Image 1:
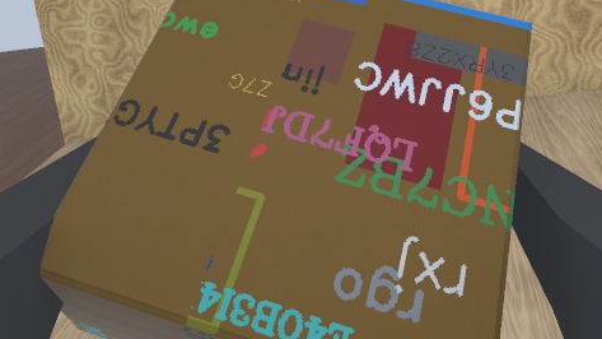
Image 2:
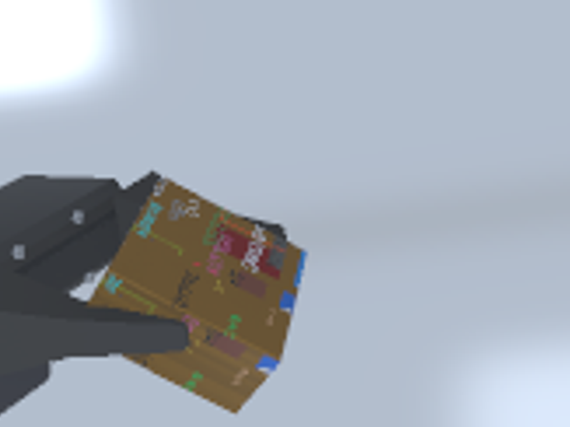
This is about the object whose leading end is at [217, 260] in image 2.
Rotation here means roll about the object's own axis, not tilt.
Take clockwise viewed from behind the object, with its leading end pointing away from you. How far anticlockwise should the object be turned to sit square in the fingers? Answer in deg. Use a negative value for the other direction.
17
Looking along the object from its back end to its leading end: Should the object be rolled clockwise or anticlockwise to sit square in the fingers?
anticlockwise
